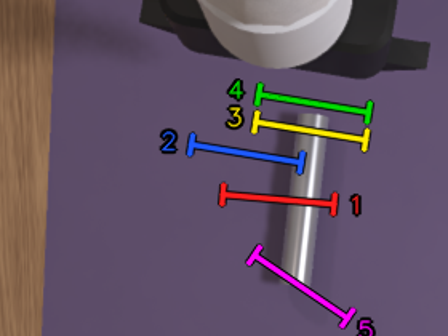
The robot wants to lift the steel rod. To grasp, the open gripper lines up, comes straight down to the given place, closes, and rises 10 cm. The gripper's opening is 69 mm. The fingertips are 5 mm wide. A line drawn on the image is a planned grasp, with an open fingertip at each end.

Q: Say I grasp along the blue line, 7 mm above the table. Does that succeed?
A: No
